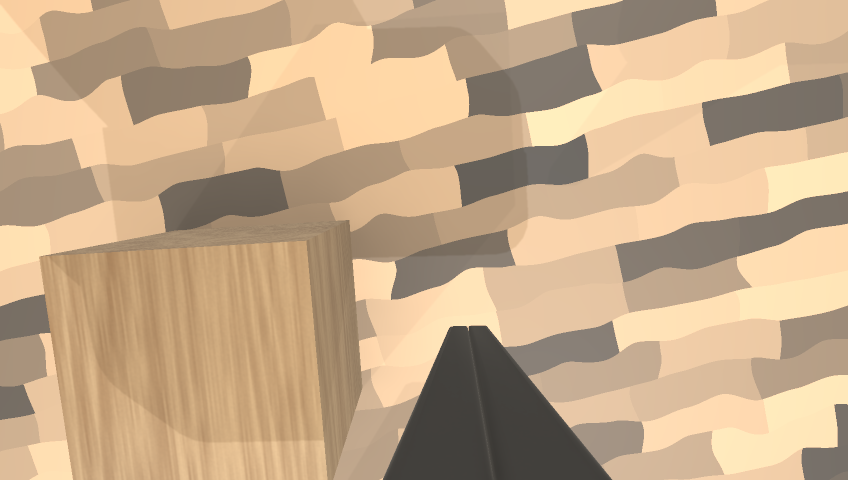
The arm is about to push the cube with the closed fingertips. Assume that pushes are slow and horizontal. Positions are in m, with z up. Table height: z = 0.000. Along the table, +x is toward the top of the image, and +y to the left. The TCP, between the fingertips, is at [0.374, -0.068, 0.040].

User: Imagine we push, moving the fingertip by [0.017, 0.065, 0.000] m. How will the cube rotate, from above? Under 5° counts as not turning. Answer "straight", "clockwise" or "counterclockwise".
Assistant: counterclockwise
